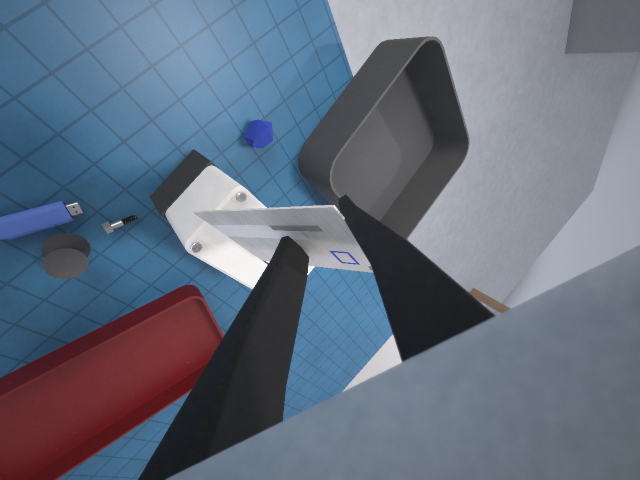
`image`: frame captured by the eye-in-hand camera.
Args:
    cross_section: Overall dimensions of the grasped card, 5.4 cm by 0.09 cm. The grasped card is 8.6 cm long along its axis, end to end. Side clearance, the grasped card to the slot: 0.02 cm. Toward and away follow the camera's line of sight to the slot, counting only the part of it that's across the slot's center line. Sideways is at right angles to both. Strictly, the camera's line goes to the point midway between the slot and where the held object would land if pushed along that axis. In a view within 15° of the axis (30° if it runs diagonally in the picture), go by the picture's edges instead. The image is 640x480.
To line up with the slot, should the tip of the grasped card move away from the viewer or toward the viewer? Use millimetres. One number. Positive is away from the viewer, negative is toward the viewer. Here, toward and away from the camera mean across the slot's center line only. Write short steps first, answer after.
Tip at (231, 238), slot at (250, 251)
Gap along the axis ≈ 6.5 mm
Pushed straight in, it lands at (227, 233)
Its miss has a component of 28.0 px toward the viewer
Scale that way ≈ 1.37 px/mm
Offset = 28.0 / 1.37 = 20.4 mm
So: +20.4
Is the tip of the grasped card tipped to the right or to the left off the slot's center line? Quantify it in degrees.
left, 25 deg
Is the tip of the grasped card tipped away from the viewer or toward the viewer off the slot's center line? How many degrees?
away, 6 deg
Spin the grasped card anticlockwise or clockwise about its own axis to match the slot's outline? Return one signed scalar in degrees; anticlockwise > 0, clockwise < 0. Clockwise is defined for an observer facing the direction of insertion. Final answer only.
0
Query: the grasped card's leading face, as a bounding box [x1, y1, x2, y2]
[194, 212, 260, 259]
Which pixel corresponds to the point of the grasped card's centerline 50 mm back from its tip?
(297, 241)
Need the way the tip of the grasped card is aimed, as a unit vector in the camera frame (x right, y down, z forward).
[-0.80, -0.03, 0.60]
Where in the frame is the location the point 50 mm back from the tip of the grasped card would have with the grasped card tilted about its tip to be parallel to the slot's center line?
(272, 284)
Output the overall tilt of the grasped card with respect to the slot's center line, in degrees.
26 deg
